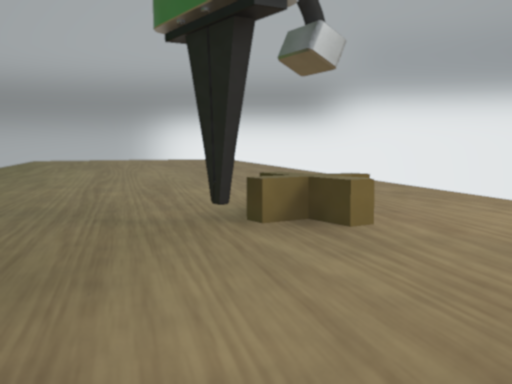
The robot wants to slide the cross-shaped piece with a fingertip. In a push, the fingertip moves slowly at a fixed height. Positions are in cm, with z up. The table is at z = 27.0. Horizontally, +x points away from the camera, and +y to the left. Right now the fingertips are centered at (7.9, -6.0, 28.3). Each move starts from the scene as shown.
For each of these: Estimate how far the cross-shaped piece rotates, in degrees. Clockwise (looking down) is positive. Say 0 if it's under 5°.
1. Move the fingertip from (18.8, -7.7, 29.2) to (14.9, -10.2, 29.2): 0
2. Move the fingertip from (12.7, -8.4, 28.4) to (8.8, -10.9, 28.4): -36
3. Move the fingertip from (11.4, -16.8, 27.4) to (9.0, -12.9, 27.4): 21
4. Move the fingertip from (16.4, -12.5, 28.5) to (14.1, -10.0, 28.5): -17
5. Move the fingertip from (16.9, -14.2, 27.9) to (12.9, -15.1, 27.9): 24
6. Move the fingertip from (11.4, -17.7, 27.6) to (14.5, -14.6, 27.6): -28
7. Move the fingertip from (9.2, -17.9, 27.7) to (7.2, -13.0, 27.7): 26
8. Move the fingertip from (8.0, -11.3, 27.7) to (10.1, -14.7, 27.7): -27
